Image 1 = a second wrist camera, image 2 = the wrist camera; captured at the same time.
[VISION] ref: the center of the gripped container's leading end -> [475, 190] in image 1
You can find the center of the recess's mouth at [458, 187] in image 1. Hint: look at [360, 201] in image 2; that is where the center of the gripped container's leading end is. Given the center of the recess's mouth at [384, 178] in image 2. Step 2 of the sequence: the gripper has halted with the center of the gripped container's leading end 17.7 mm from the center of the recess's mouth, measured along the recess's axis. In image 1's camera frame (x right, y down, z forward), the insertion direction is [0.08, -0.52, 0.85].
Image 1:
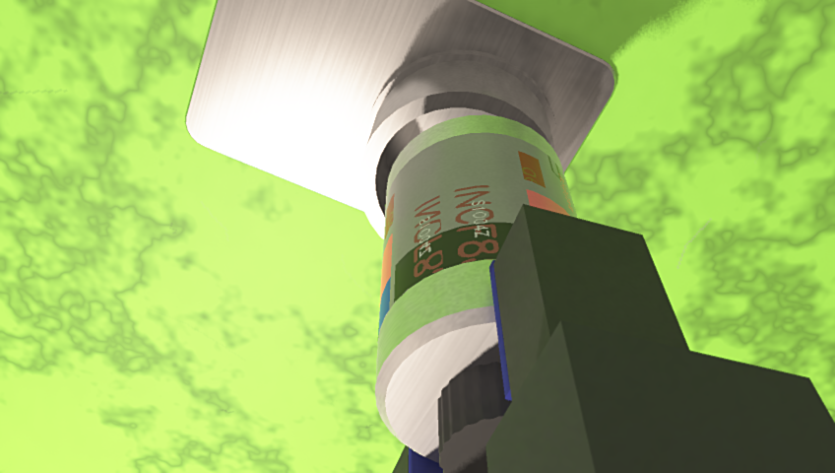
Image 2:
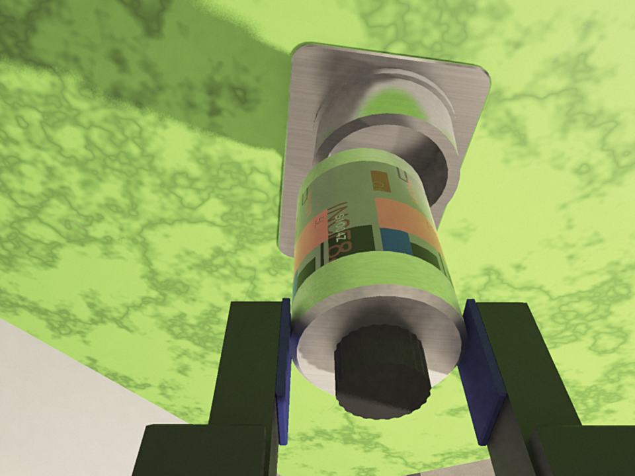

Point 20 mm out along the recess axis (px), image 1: [456, 221]
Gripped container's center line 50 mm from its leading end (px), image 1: [490, 321]
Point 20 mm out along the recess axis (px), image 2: [385, 210]
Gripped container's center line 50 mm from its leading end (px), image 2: [371, 295]
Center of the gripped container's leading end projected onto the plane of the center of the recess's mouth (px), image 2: [361, 173]
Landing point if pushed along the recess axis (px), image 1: [475, 161]

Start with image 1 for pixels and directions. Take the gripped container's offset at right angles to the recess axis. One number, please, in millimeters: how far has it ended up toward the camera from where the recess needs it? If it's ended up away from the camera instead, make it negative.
+8.6 mm

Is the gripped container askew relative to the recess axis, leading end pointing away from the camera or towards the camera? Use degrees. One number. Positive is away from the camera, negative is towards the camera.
-6

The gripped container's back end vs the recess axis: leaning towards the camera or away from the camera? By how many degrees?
Away, 6°

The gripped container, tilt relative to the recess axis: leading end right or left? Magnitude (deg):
Left, 4°

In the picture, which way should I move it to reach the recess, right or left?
left

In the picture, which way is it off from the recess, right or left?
right
